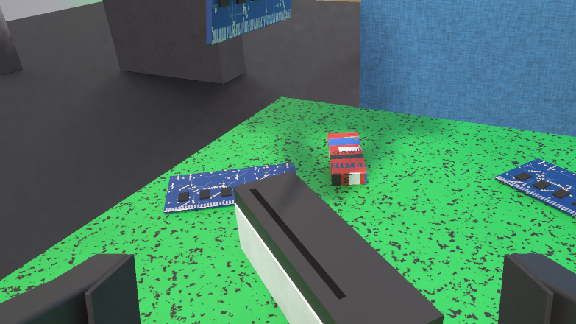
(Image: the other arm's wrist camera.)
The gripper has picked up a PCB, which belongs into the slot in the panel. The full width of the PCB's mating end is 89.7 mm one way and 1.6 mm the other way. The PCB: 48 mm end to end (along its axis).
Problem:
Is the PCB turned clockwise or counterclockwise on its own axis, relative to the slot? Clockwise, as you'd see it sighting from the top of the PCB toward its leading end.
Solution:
Clockwise

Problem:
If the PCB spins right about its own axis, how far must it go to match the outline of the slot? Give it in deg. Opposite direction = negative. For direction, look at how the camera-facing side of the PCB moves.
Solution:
+40

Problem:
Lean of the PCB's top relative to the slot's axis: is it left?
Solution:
No

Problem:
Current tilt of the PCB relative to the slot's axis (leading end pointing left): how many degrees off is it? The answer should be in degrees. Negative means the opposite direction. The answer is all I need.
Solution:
+8

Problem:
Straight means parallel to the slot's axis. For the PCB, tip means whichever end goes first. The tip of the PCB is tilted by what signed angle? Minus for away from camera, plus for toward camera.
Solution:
+4°

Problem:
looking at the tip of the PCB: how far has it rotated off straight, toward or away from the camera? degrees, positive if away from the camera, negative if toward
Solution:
-4°

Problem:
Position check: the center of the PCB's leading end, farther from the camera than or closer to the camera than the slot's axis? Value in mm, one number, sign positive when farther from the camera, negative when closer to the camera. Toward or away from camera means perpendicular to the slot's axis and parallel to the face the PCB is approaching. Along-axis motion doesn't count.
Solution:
+15

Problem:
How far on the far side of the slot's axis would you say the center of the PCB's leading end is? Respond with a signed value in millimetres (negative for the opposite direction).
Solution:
+15

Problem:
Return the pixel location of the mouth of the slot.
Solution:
(289, 234)

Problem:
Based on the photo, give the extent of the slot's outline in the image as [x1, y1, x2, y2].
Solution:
[249, 188, 345, 298]

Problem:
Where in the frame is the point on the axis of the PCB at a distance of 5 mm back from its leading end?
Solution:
(258, 13)

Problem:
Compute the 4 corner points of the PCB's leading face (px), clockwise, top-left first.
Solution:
(209, 43), (285, 18), (289, 18), (214, 44)

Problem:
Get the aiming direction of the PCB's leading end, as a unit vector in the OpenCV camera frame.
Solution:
[-0.11, 0.88, 0.45]

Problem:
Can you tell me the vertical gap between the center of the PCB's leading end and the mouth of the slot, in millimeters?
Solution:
84 mm

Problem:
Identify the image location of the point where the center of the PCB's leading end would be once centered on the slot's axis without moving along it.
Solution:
(274, 36)

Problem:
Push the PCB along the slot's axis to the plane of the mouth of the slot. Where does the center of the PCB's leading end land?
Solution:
(276, 216)

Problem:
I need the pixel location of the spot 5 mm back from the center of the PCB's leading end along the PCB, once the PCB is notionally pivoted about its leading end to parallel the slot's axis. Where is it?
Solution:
(256, 14)
